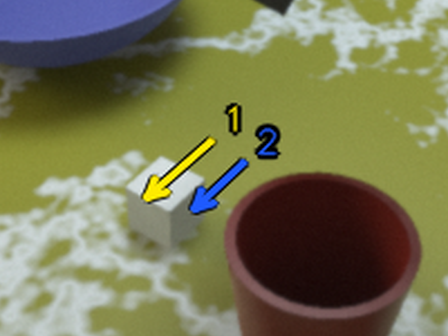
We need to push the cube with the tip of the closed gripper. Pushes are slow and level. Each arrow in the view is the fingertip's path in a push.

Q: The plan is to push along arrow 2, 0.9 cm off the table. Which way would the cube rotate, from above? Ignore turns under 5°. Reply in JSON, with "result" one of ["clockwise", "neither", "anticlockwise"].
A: {"result": "clockwise"}
